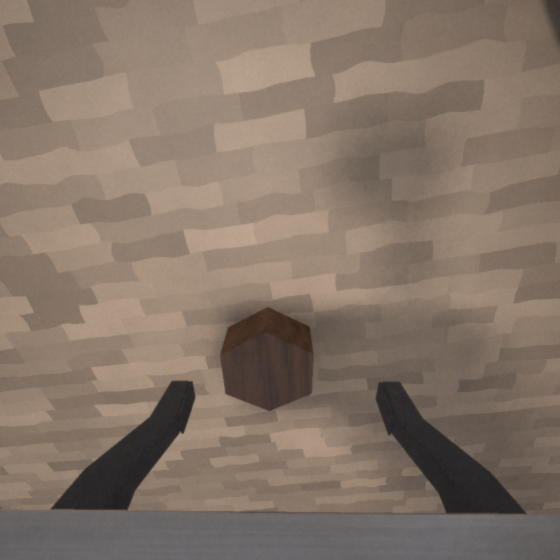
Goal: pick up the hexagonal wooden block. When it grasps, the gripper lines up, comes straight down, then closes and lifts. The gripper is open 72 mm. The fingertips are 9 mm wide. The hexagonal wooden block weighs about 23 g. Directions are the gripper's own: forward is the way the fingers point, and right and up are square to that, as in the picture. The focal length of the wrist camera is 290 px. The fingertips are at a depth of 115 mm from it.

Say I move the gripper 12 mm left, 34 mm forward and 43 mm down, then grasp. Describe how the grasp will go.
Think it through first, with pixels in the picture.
Open fingertips: [199, 396] and [326, 397]
Their height above the table: 11 mm
Way in: clear.
The fingers overlap it by 11 mm from their tips.
They only catch its edge, so the first finger pushes it aside.
Answer: A finger catches its edge, and pushes it aside.
